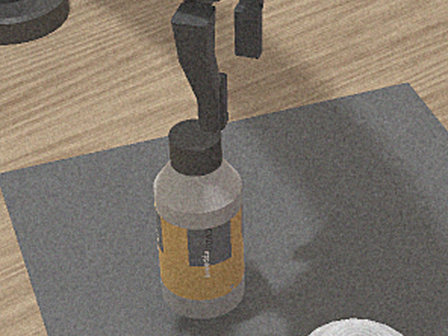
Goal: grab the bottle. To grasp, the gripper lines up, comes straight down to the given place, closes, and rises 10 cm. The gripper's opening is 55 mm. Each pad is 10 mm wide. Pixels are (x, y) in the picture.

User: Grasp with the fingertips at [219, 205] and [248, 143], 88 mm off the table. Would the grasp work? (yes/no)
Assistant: no
